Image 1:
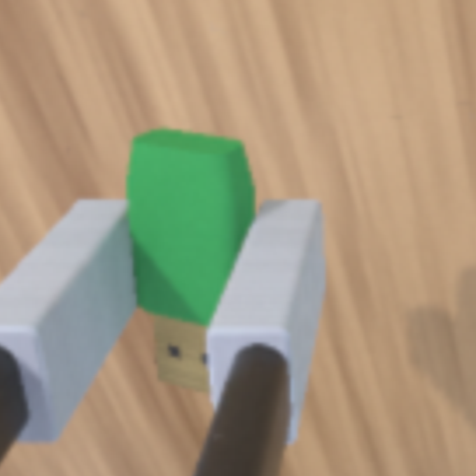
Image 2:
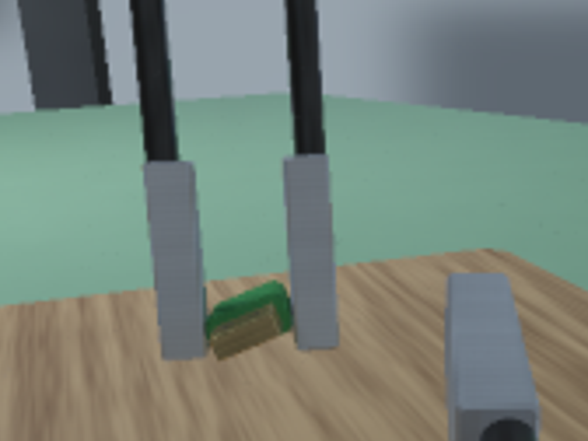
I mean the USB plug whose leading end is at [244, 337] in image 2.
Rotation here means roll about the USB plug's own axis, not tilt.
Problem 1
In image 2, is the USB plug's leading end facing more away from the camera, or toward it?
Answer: Toward
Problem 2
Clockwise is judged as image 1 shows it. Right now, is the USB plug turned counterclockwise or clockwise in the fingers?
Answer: Clockwise
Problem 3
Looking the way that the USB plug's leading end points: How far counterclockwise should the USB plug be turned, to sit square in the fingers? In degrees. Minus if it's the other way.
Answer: 20
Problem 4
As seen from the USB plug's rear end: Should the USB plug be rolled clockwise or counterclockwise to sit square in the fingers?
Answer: Counterclockwise
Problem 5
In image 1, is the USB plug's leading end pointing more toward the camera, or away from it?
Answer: Away
